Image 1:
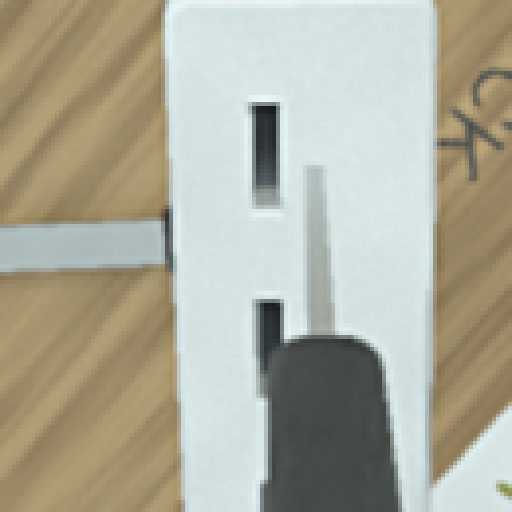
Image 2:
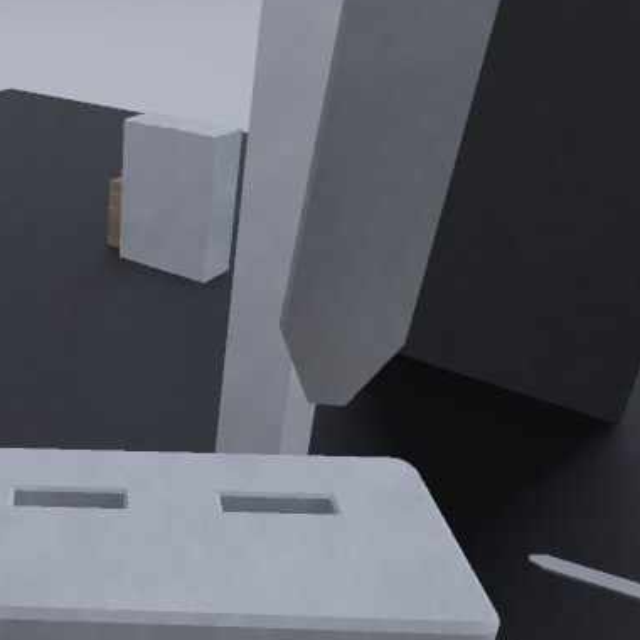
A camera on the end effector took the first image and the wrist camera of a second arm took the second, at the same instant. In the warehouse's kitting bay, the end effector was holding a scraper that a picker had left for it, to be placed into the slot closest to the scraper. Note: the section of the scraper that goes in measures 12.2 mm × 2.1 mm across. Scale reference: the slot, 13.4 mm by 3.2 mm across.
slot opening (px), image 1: (265, 158)
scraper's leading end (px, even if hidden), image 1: (313, 196)
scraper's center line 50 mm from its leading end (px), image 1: (322, 385)
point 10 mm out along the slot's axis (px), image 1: (264, 190)
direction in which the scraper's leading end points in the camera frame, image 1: [0.02, -0.32, 0.95]
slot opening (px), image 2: (277, 502)
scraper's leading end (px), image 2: (325, 402)
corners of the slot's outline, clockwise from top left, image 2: (219, 492), (330, 495), (337, 512), (222, 509)
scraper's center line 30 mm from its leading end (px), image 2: (393, 115)
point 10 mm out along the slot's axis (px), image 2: (287, 432)
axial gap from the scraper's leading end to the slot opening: 17.2 mm
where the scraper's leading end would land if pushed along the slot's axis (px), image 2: (303, 531)
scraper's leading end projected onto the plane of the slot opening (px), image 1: (311, 141)

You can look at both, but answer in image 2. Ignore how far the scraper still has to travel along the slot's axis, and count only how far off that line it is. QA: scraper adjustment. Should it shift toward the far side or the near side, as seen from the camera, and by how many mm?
Far side, 4.6 mm

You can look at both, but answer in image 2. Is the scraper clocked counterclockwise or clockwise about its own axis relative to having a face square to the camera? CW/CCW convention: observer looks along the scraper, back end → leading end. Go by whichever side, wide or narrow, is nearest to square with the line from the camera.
counterclockwise
